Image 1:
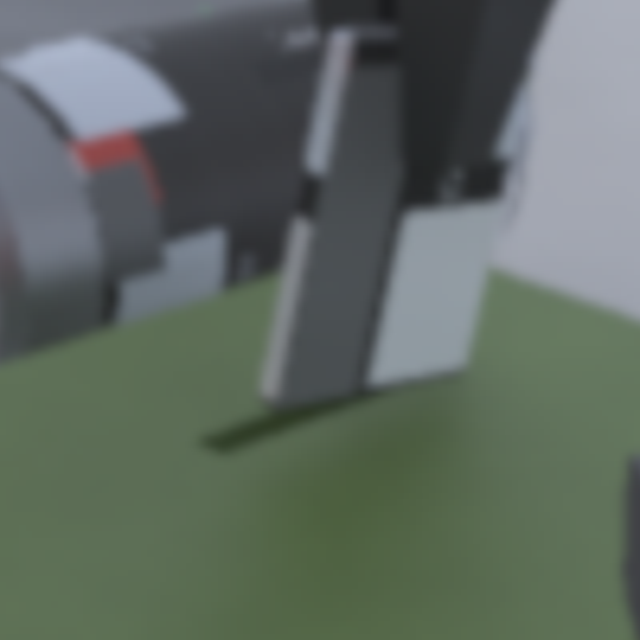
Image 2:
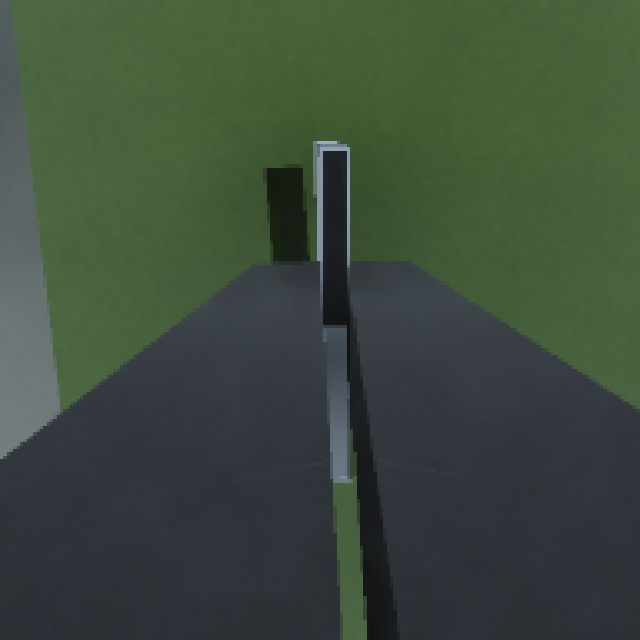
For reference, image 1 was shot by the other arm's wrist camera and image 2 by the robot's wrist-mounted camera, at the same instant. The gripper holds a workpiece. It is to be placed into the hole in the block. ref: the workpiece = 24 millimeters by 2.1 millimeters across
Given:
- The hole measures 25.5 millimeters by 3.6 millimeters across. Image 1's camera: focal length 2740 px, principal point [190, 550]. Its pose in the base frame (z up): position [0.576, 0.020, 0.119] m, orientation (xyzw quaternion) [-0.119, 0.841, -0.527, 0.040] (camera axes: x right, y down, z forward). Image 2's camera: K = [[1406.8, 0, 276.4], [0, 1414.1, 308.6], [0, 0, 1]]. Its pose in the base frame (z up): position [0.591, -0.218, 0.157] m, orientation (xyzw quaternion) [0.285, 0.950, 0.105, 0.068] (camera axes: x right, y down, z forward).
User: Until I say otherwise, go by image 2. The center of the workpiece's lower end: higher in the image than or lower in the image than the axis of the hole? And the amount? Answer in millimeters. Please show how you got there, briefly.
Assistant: Leading end at [327, 269], hole at [294, 298]
Gap along the axis ≈ 2.5 mm
Pushed straight in, it lands at [328, 264]
Its miss has a component of 34.3 px toward the top of the picture
Scale that way ≈ 10.17 px/mm
Offset = 34.3 / 10.17 = 3.4 mm
So: 3.4 mm higher

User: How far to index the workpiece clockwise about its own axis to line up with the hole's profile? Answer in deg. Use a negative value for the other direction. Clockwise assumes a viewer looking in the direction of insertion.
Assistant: -4

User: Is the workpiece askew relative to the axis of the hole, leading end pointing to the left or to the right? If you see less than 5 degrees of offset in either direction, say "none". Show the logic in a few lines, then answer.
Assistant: Leading end at [327, 269]
30 mm back along its center line: [335, 313]
If it were straight, that would be at [313, 356]
The difference has a component of 21.6 px to the right
At about 13.61 px/mm, that's 21.6 / 13.61 = 1.6 mm
Its tail end leans asin(1.6 / 30) = 3° that way, so its leading end points to the left
So: none

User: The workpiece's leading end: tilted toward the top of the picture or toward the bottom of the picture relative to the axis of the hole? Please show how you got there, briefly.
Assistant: Leading end at [327, 269]
30 mm back along its center line: [335, 313]
If it were straight, that would be at [313, 356]
The difference has a component of 42.5 px toward the top of the picture
At about 13.22 px/mm, that's 42.5 / 13.22 = 3.2 mm
Its tail end leans asin(3.2 / 30) = 6° that way, so its leading end points toward the bottom of the picture
So: Down

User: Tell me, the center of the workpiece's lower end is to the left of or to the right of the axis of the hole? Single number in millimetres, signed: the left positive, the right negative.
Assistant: -3.3

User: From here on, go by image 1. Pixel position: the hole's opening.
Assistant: [307, 410]

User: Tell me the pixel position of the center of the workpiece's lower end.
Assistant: [364, 387]

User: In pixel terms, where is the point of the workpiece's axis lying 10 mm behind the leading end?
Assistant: [387, 279]

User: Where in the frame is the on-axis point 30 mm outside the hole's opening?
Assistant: [335, 75]

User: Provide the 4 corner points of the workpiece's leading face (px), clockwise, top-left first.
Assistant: [258, 401], [445, 366], [462, 375], [276, 411]

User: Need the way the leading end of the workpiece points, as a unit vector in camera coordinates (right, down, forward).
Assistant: [-0.17, 0.90, 0.41]

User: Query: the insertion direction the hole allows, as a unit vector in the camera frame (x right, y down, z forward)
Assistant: [-0.06, 0.90, 0.44]

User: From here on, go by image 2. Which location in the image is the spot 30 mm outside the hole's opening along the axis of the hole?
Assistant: [271, 389]

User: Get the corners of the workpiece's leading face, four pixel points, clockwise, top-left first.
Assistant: [315, 141], [337, 141], [339, 395], [317, 395]

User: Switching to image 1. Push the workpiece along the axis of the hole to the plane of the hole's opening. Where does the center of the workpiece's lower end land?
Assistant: [361, 414]
